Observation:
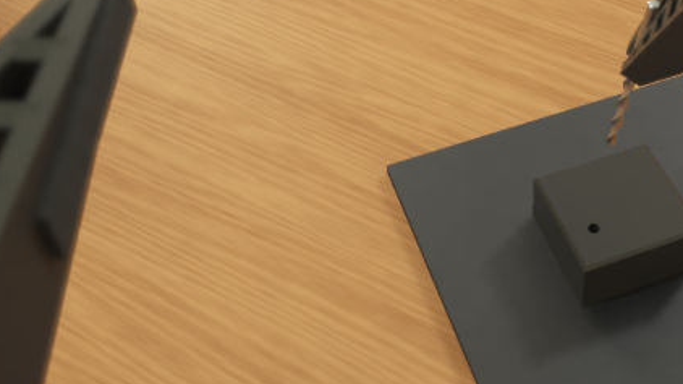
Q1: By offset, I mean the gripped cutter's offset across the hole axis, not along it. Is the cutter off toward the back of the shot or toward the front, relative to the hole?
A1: Toward the back
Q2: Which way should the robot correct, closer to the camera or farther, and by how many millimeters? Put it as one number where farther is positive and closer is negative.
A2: -1.0 mm
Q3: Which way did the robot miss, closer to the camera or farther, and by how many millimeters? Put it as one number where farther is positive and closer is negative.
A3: +1.0 mm
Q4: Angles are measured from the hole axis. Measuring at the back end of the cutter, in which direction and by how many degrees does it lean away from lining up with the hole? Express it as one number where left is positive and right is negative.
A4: -9°
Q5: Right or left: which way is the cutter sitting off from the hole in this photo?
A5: right
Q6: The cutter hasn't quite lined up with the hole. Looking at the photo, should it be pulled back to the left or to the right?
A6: It should be pulled back to the left.
